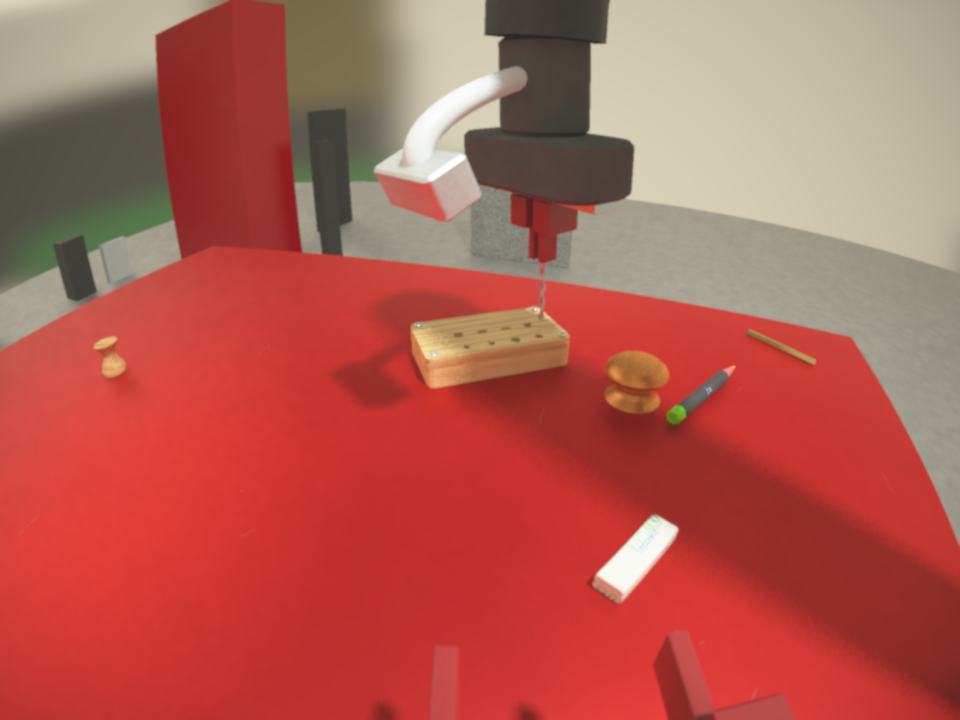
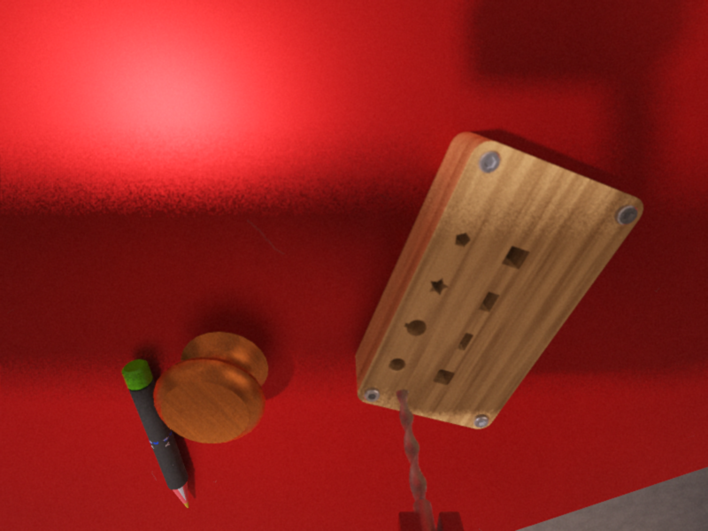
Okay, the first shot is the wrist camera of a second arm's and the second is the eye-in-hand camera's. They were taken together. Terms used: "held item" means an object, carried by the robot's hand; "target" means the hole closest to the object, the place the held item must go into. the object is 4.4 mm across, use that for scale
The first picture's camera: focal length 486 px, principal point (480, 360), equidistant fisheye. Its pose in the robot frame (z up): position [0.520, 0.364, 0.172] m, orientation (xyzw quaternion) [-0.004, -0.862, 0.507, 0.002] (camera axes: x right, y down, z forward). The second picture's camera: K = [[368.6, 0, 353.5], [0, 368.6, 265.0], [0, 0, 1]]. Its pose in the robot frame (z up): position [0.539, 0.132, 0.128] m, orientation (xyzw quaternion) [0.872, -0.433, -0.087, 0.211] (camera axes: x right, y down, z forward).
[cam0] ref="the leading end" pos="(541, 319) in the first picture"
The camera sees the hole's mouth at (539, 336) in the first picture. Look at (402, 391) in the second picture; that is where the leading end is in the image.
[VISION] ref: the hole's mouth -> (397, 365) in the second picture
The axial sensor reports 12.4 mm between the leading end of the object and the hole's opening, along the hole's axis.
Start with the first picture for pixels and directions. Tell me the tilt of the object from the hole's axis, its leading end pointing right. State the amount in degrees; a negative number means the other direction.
1
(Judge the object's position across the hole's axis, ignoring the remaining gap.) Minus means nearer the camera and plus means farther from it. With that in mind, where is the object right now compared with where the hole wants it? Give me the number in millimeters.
+0.7 mm
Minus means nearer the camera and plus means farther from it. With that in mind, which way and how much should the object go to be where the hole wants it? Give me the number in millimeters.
-0.7 mm
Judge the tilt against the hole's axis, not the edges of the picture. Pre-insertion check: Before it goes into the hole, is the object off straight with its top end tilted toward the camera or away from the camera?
Its top end is tilted 3° toward the camera.
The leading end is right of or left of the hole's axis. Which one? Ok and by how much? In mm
right, 0.6 mm
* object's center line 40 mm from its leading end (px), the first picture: (542, 265)
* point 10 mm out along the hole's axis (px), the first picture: (540, 323)
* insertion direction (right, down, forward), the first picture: [0.00, 0.87, 0.49]
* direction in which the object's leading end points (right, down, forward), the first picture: [0.03, 0.84, 0.53]
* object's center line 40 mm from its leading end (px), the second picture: (422, 508)
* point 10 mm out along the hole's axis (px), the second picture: (401, 384)
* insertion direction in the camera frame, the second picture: [-0.03, -0.44, 0.90]
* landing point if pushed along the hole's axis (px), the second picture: (397, 367)
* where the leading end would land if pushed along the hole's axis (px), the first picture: (540, 335)
